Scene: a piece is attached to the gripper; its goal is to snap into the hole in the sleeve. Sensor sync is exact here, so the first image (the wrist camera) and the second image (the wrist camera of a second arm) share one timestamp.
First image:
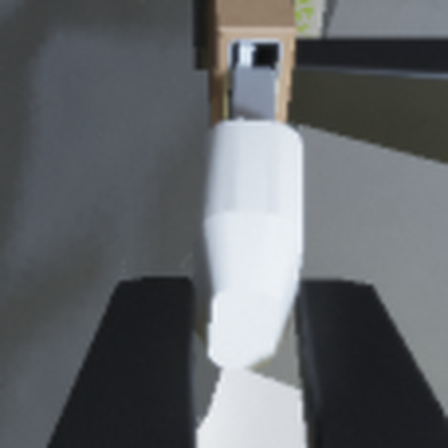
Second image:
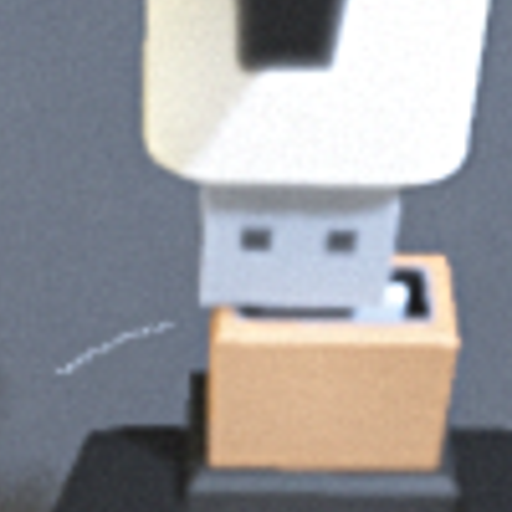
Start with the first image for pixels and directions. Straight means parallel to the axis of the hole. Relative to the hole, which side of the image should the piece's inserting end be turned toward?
Left
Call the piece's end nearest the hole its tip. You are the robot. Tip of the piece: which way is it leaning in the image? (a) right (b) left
a
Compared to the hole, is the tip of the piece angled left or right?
Right.
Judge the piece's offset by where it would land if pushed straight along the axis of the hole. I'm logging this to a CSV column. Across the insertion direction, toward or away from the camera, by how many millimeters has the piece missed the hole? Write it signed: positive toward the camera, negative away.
-2.7
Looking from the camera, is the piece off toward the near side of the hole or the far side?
Far side
